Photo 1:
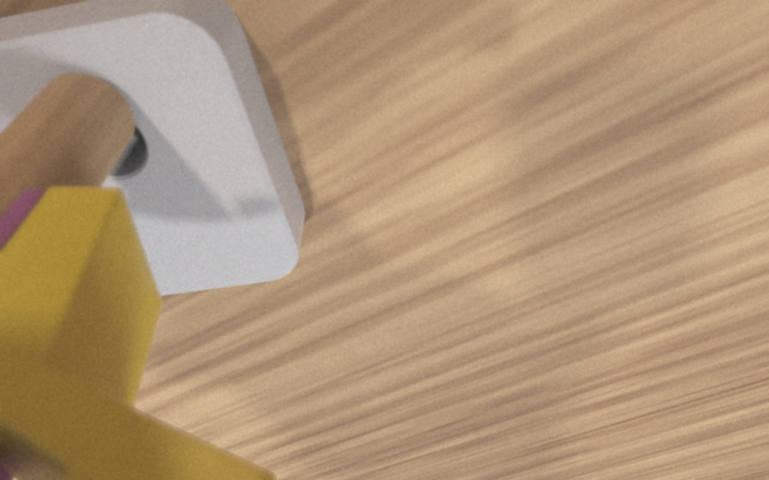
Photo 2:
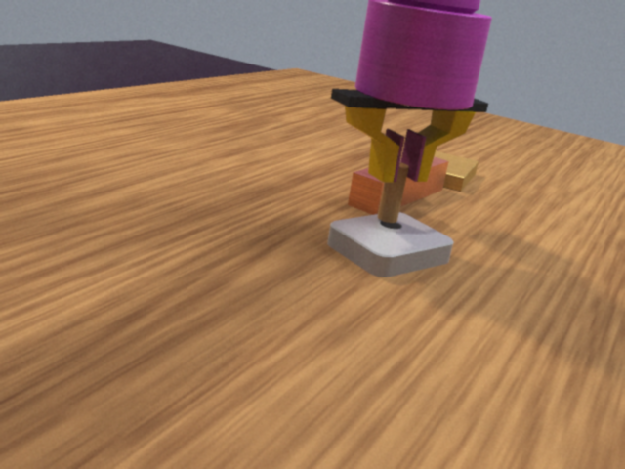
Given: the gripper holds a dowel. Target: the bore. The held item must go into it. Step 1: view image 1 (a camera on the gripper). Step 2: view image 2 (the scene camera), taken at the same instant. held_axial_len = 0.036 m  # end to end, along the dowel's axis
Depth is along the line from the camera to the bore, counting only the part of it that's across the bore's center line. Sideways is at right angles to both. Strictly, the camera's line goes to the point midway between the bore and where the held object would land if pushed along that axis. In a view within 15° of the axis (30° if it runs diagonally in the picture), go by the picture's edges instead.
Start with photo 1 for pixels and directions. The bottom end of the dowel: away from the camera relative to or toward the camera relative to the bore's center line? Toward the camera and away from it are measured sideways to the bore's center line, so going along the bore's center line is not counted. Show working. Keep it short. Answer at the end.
Photo 1: tip at (89, 113), bore at (101, 143)
Photo 2: tip at (387, 218), bore at (391, 224)
Let g be the gap along the axis, d the offset away from photo 1's camera, and s the offset to the right in photo 1
s ≈ -3.7 mm
In photo 1 it looks -2.9 mm out along the axis: 0.64 g + 0.76 d + 0.02 s = -2.9
In photo 2 it looks 3.2 mm out along the axis: 0.94 g - 0.35 d - 0.05 s = 3.2
Solving: g = 1.4 mm, d = -4.9 mm
Final answer: Toward

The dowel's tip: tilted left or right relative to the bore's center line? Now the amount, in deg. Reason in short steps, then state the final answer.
Tip at (89, 113)
10 mm back along its center line: (61, 149)
If it were straight, that would be at (61, 149)
The difference has a component of 0.9 px right
At about 8.49 px/mm, that's 0.9 / 8.49 = 0.1 mm
Its rear end leans asin(0.1 / 10) = 1° that way, so its tip points left
Final answer: Left, 1°

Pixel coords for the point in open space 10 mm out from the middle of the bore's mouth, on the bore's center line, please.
(76, 179)

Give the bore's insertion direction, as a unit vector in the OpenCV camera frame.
[-0.01, -0.66, 0.75]

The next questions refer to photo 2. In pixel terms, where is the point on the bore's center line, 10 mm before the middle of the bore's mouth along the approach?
(394, 209)

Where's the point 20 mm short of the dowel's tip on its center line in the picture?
(393, 188)

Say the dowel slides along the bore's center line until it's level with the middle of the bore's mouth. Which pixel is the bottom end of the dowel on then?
(387, 220)

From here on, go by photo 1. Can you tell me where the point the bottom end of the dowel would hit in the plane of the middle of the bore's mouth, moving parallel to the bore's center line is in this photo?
(93, 108)
